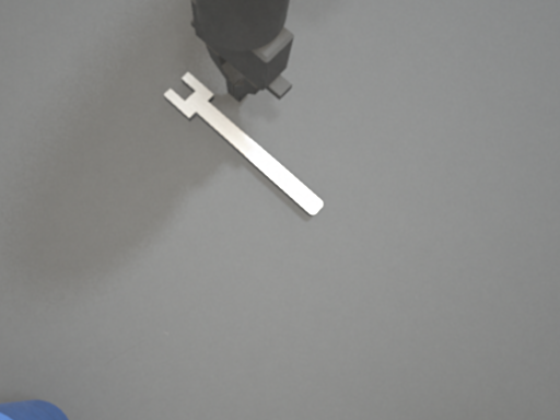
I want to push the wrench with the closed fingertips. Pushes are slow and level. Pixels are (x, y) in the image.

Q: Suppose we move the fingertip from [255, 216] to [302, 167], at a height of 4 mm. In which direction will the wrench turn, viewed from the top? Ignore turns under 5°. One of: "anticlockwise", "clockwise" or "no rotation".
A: anticlockwise
